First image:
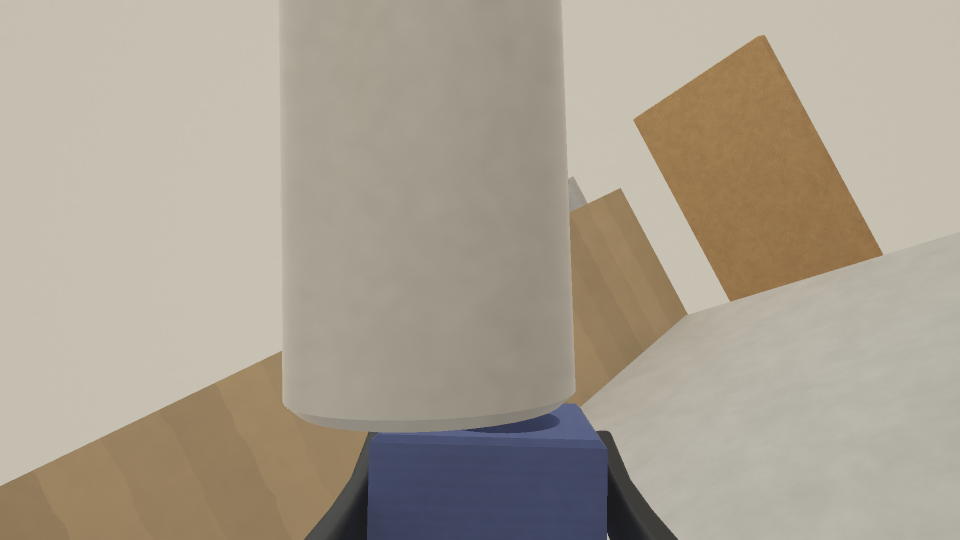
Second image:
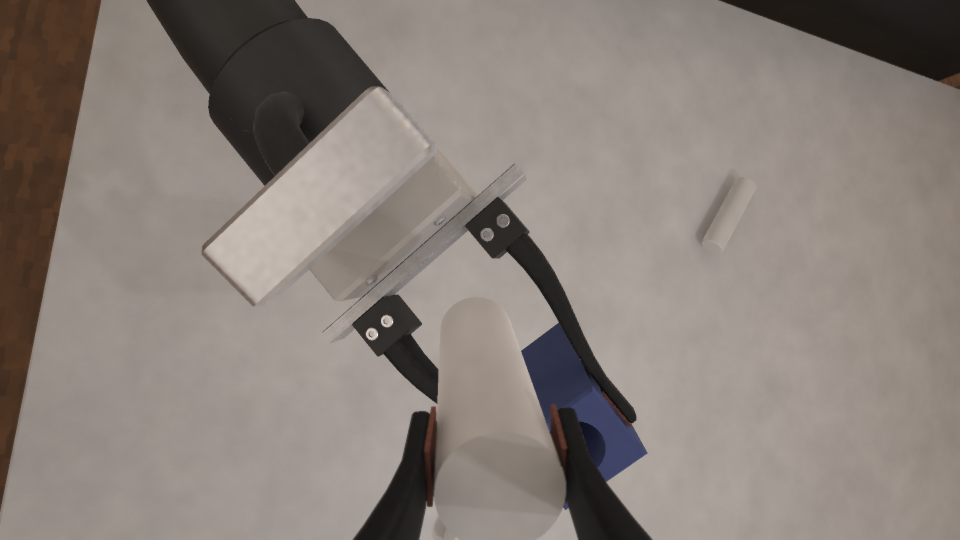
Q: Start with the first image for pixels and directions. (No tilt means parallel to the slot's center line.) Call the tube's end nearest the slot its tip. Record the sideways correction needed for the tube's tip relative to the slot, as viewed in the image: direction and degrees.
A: Left, 3°
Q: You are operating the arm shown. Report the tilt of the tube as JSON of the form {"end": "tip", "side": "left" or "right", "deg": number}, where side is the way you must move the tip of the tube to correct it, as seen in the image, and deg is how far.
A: {"end": "tip", "side": "left", "deg": 3}
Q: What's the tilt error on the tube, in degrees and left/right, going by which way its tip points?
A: 3° right
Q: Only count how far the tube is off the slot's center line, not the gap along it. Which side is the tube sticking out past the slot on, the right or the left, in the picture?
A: left
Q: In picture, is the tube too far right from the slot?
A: No
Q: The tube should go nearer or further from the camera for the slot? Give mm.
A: Further, 64 mm.
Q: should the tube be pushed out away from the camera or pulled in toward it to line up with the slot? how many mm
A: pushed out away from the camera, 64 mm
